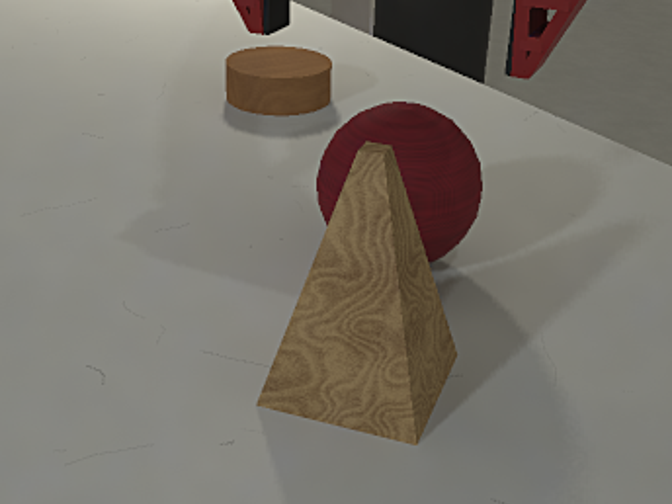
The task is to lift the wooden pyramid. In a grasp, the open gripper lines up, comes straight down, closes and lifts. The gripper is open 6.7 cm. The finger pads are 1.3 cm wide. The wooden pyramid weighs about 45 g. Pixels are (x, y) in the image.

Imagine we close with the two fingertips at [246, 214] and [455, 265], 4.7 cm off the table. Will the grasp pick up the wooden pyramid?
Yes
